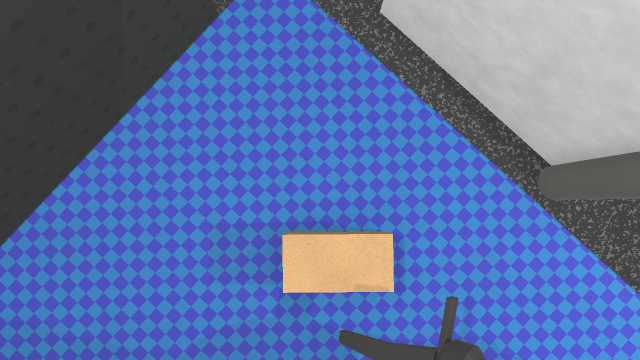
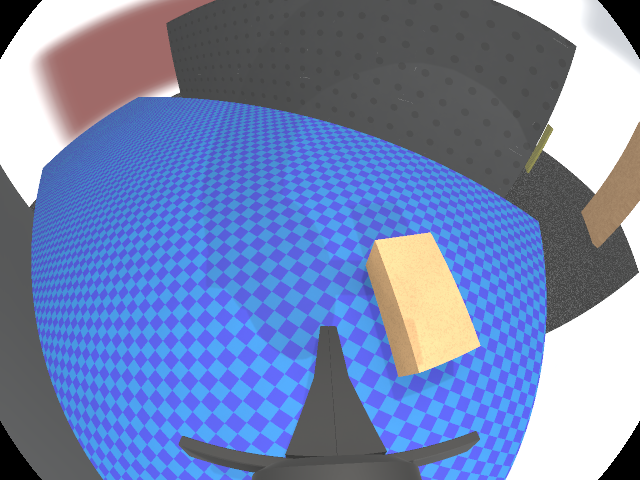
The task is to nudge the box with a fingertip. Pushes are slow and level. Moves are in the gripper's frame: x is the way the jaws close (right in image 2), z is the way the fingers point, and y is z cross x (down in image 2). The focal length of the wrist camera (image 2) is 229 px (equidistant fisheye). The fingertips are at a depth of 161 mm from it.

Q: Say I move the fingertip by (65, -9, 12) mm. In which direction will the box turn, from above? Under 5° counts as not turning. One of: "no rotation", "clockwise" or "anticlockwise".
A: no rotation

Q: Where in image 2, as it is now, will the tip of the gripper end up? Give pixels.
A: (408, 307)

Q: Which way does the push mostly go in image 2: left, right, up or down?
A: right

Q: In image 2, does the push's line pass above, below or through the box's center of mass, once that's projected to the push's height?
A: Through it
